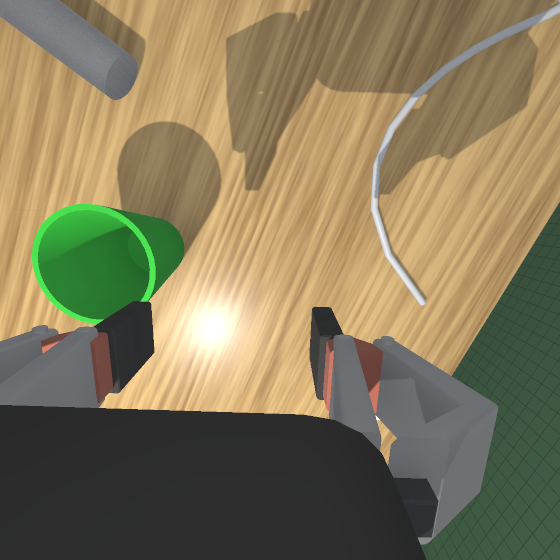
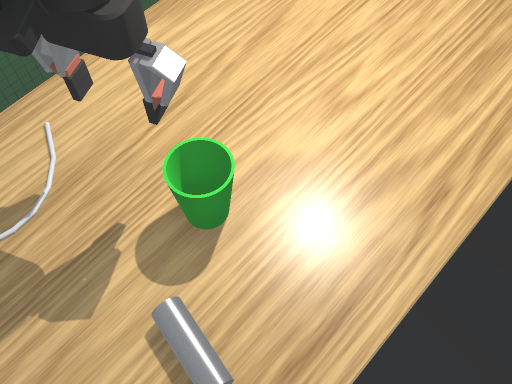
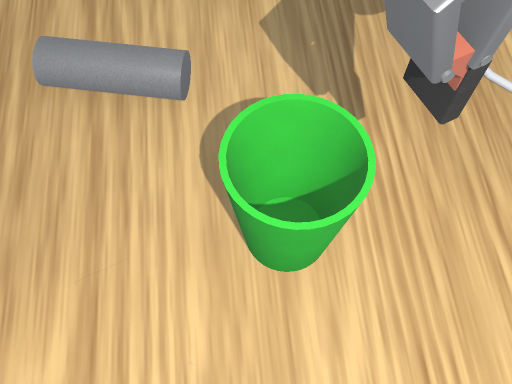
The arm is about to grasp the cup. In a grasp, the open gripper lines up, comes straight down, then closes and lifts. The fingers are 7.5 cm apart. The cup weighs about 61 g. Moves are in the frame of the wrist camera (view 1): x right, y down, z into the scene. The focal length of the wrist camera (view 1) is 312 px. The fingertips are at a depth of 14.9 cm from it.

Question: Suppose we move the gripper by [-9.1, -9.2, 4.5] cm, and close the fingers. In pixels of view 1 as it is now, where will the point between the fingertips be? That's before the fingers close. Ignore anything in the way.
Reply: [96, 170]

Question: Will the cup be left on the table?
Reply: Yes.
